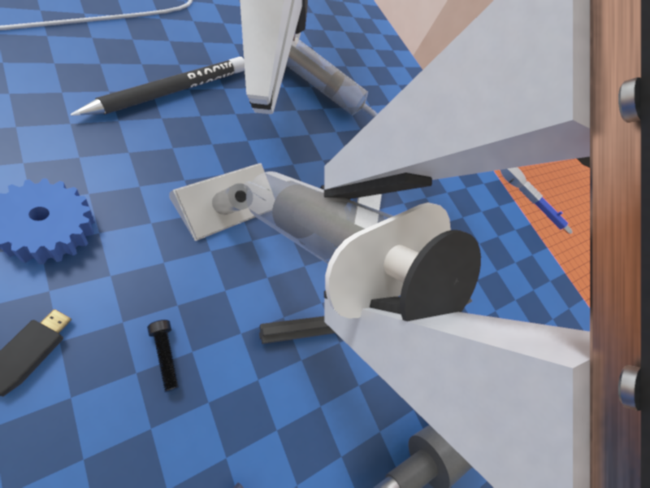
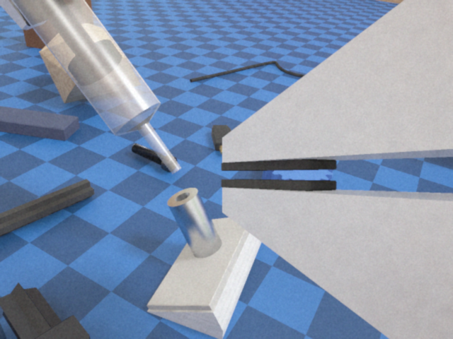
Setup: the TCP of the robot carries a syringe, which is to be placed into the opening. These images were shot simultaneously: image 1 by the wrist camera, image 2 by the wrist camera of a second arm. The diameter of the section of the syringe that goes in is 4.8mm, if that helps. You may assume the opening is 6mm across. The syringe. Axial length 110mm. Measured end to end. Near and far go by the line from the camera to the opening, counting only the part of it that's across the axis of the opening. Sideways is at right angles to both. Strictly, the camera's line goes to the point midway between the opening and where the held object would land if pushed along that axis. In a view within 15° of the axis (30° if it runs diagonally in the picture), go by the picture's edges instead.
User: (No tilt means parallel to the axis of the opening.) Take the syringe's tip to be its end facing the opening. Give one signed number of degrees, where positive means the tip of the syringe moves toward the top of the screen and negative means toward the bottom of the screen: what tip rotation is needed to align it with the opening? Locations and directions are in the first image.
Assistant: -19
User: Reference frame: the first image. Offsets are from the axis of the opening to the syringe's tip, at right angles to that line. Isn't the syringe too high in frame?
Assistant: Yes
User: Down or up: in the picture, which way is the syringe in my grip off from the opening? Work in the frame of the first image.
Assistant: up
